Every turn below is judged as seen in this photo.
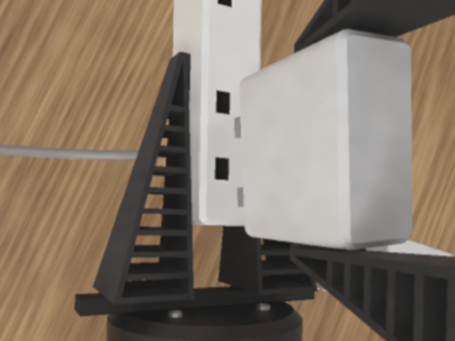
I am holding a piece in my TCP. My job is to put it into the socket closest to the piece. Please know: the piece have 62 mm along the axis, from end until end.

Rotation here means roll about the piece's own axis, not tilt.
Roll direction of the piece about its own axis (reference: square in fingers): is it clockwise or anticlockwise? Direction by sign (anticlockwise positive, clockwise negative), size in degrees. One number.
4.9
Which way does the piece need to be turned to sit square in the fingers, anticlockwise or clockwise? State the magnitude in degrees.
4.9 degrees clockwise
